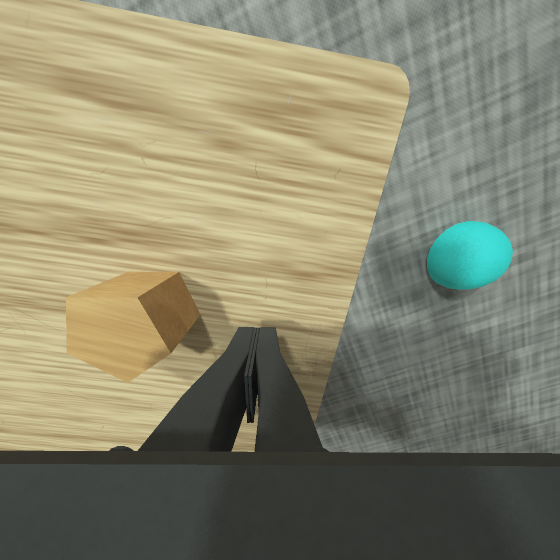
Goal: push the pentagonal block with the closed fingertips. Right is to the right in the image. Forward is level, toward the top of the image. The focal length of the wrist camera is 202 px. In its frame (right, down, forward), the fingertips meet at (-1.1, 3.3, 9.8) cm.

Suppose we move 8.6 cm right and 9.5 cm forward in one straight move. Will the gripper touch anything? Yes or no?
No
